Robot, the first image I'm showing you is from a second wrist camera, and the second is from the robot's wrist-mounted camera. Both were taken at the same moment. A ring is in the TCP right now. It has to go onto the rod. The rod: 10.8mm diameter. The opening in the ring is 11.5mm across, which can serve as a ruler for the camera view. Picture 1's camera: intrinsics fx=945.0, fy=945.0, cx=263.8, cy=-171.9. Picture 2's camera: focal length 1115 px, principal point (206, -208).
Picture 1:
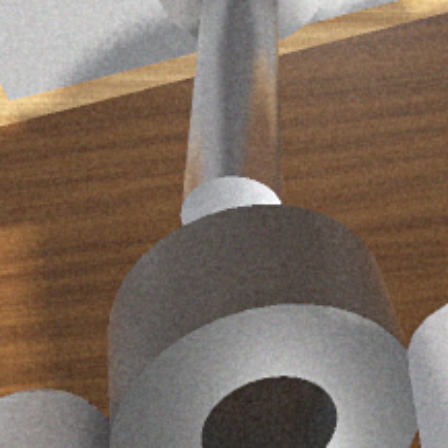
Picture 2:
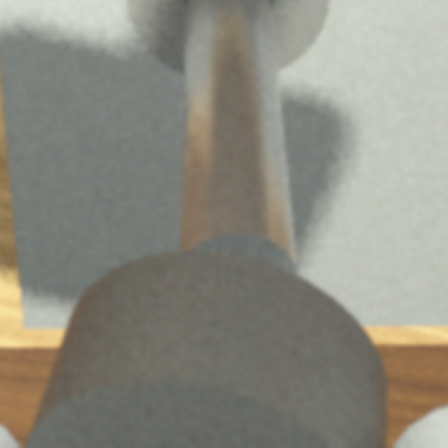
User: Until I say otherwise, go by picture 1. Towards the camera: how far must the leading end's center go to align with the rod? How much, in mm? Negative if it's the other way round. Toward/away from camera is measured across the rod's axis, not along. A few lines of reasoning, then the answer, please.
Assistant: Picture 1: leading end at (248, 316), rod at (232, 216)
Picture 2: leading end at (223, 372), rod at (237, 279)
Let g be the gap along the axis, d the offset away from picture 1's camera, and s the offset to the right in picture 1
s ≈ 1.9 mm
In picture 1 it looks 8.7 mm out along the axis: 0.72 g + 0.7 d - 0.01 s = 8.7
In picture 2 it looks 6.8 mm out along the axis: 0.71 g - 0.66 d - 0.24 s = 6.8
Solving: g = 11.1 mm, d = 1.0 mm
Answer: 1.0
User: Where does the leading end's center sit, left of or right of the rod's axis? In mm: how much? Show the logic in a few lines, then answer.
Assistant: Leading end at (248, 316), rod at (232, 216)
Gap along the axis ≈ 11.2 mm
Pushed straight on, it lands at (250, 223)
Its miss has a component of 18.0 px right
Scale that way ≈ 9.48 px/mm
Offset = 18.0 / 9.48 = 1.9 mm
Answer: right, 1.9 mm
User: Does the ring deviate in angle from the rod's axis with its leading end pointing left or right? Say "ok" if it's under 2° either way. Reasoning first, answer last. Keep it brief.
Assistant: Leading end at (248, 316)
10 mm back along its center line: (266, 410)
If it were straight, that would be at (247, 418)
The difference has a component of 18.6 px right
At about 11.75 px/mm, that's 18.6 / 11.75 = 1.6 mm
Its back end leans asin(1.6 / 10) = 9° that way, so its leading end points left
Answer: left
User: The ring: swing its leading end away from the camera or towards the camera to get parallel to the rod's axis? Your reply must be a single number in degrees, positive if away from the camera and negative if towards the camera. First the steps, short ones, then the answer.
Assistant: Leading end at (248, 316)
10 mm back along its center line: (266, 410)
If it were straight, that would be at (247, 418)
The difference has a component of 6.3 px towards the camera
At about 7.89 px/mm, that's 6.3 / 7.89 = 0.8 mm
Its back end leans asin(0.8 / 10) = 5° that way, so its leading end points away from the camera
Answer: -5
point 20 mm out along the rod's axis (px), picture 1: (226, 396)
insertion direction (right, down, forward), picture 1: [0.00, -0.40, 0.92]
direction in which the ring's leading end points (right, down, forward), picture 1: [-0.16, -0.32, 0.93]
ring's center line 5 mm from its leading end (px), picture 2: (212, 428)
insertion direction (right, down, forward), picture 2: [0.00, -0.37, 0.93]
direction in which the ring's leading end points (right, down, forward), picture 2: [0.18, -0.39, 0.90]
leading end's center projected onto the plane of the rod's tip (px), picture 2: (221, 266)
